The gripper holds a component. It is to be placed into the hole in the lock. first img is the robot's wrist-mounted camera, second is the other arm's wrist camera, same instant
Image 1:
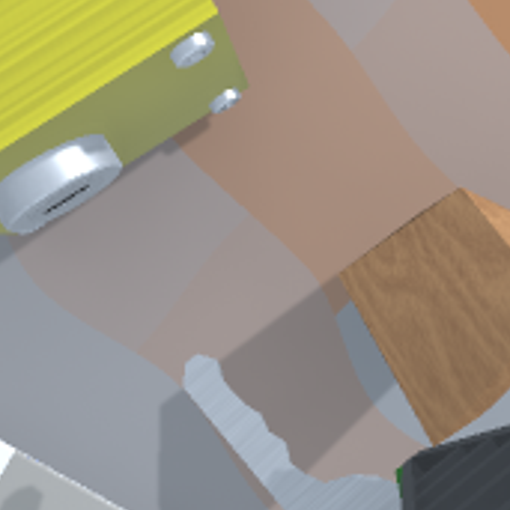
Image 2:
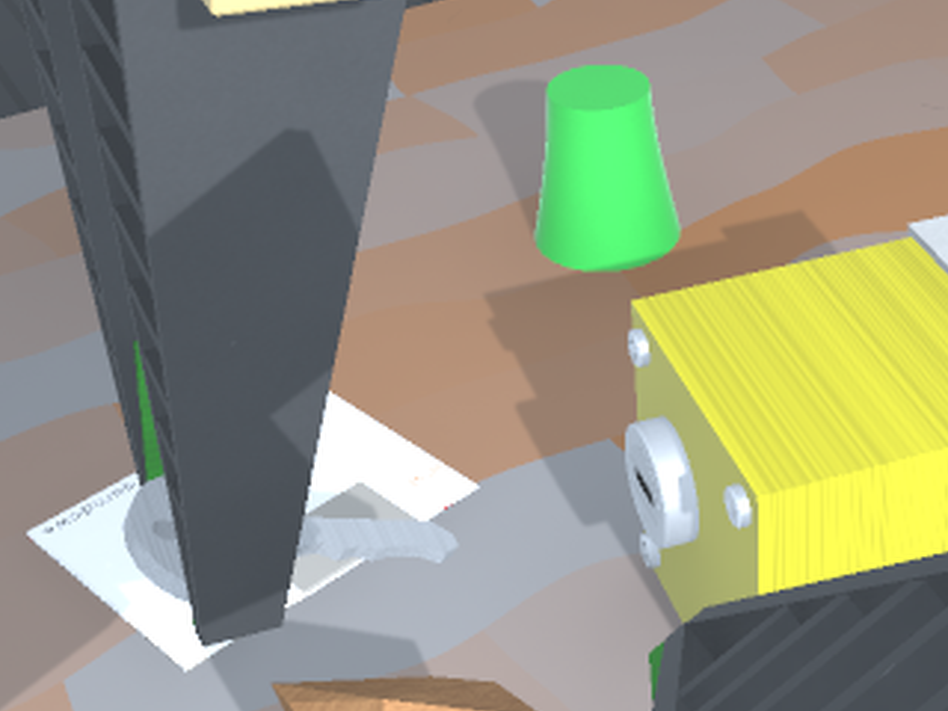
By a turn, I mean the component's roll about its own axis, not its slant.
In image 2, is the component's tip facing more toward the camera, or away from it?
Away
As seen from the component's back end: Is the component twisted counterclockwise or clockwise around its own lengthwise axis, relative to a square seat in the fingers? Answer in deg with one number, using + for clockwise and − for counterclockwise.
11
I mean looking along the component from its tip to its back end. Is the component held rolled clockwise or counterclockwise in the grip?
Counterclockwise
